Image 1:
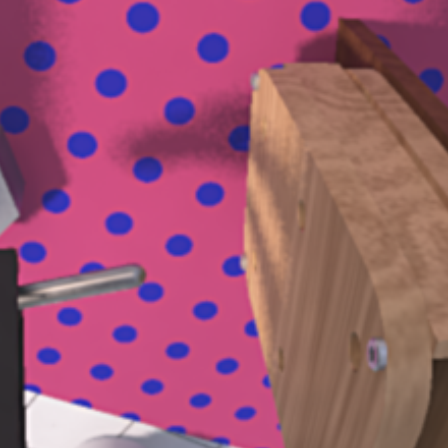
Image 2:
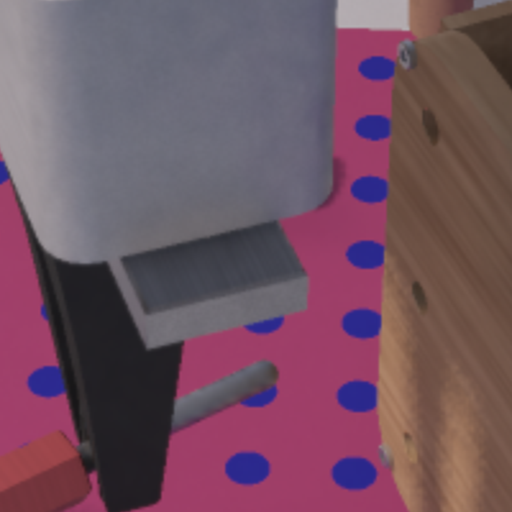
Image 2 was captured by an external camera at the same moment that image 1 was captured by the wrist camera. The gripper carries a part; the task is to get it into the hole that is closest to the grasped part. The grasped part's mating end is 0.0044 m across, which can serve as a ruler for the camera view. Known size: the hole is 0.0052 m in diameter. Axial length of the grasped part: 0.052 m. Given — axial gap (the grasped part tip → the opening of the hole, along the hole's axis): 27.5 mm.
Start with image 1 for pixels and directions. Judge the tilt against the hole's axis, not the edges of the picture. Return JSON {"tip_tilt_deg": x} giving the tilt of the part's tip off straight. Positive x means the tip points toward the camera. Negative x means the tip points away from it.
{"tip_tilt_deg": 6}
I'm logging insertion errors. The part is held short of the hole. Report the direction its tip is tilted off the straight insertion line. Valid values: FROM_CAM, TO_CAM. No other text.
TO_CAM
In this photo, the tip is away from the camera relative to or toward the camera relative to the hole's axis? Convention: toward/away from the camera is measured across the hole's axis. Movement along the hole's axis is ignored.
away
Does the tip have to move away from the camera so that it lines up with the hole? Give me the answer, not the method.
no
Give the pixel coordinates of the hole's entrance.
[301, 215]
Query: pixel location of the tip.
[145, 273]
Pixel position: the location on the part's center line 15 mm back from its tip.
[62, 289]
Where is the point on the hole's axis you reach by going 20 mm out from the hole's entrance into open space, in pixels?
[187, 219]
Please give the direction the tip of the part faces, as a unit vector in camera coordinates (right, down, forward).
[0.97, -0.18, -0.15]
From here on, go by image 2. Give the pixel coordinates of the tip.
[276, 369]
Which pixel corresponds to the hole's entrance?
[419, 298]
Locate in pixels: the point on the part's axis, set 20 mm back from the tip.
[160, 423]
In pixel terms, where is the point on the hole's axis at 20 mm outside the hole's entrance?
[299, 333]
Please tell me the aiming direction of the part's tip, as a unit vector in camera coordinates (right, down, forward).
[0.84, -0.41, 0.36]
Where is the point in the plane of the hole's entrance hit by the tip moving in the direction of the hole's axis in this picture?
[445, 318]
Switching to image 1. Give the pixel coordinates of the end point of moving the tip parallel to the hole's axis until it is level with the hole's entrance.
[300, 266]
